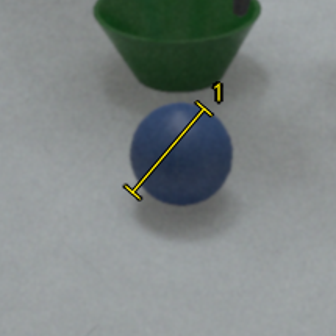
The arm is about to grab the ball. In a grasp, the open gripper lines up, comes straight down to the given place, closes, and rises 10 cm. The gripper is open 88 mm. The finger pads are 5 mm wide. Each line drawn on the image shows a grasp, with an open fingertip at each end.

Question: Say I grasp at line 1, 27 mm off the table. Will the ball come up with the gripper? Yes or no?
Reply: Yes
